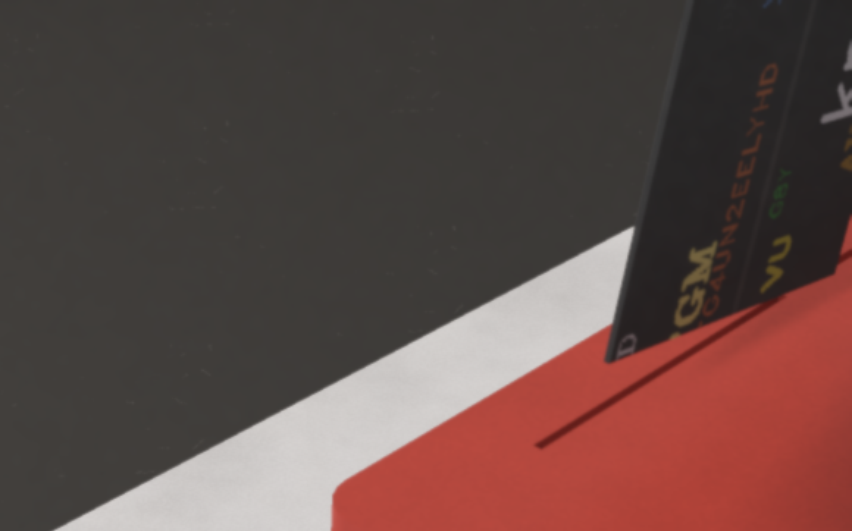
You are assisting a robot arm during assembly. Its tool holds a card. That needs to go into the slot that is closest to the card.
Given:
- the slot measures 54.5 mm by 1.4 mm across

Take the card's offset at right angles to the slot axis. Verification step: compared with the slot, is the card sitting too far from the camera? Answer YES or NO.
NO
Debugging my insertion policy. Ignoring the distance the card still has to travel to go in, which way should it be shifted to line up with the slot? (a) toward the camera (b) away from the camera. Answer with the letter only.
b
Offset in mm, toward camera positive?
4.4 mm
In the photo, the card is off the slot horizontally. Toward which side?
The right side
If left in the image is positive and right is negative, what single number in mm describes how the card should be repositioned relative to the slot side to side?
+6.6 mm
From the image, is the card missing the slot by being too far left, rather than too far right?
No
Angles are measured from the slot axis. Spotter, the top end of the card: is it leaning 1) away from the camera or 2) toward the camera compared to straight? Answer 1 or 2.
1
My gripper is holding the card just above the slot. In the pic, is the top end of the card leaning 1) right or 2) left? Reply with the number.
1
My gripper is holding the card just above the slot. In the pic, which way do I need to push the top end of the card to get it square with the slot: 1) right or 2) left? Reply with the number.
2
